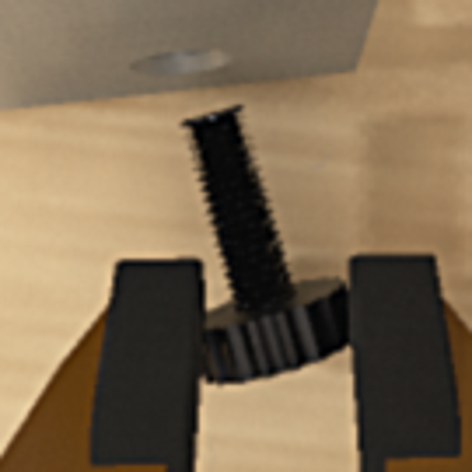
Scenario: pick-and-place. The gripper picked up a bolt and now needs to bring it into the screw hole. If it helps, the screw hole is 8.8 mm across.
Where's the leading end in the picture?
(211, 113)

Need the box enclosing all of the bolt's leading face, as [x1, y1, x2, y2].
[179, 104, 242, 122]

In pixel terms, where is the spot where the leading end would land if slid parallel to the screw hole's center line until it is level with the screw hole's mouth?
(205, 60)

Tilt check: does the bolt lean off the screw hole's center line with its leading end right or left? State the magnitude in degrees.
Left, 10°

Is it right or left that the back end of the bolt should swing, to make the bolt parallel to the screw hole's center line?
Left

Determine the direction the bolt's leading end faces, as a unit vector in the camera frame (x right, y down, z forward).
[-0.27, -0.96, -0.11]

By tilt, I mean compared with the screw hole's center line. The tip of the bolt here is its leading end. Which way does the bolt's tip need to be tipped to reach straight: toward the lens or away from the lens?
Away from the lens, by 12°.

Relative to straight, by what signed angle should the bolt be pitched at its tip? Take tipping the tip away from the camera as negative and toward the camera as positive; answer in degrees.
-12°

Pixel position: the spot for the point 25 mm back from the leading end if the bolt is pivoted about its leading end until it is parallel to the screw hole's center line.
(235, 330)
